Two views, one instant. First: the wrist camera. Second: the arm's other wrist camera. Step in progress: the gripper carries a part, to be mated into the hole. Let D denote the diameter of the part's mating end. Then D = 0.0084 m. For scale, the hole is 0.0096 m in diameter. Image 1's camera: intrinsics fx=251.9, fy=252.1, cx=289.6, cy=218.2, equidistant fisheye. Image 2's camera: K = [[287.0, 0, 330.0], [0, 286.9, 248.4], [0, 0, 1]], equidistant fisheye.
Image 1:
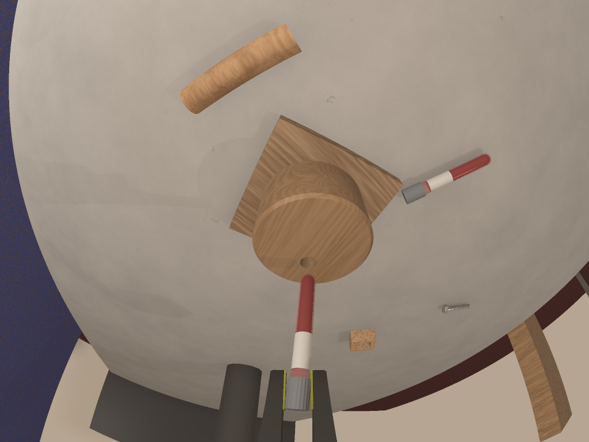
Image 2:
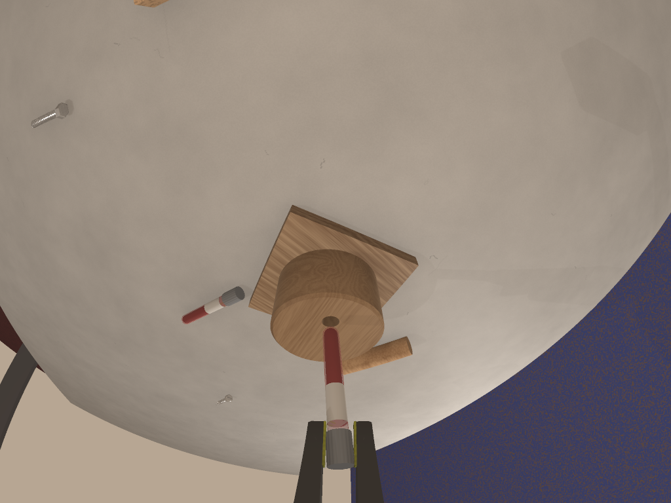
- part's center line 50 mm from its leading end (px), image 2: (336, 415)
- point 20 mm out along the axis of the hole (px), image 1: (308, 290)
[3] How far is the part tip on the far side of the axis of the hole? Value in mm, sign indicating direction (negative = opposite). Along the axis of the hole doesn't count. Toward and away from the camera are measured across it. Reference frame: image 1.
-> 2.8
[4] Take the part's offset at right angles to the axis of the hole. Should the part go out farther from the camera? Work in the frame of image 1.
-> No
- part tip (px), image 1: (308, 275)
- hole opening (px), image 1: (308, 262)
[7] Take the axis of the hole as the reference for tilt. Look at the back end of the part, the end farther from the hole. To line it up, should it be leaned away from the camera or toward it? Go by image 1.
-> Toward it
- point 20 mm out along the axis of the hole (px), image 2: (330, 352)
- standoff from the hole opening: 6.9 mm
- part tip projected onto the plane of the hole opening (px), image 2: (330, 318)
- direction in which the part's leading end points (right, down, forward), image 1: [0.10, -0.67, 0.74]
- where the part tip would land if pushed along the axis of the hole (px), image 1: (308, 265)
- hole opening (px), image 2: (330, 321)
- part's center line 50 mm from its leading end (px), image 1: (301, 362)
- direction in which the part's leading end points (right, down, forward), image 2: [-0.05, -0.53, 0.85]
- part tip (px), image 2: (330, 328)
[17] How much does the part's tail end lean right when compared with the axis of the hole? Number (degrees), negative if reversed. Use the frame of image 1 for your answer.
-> -3
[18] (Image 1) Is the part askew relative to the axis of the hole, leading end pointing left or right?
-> right
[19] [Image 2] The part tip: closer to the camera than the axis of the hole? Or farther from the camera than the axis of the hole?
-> closer
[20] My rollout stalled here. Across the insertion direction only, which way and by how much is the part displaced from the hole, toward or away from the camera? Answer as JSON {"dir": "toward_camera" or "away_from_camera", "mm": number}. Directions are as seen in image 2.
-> {"dir": "toward_camera", "mm": 2.8}
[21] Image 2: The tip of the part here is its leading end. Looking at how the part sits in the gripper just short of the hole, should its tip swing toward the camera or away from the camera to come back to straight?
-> Its tip should swing 5° toward the camera.
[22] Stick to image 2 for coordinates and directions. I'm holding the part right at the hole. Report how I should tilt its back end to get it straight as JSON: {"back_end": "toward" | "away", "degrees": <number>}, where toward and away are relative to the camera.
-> {"back_end": "away", "degrees": 5}
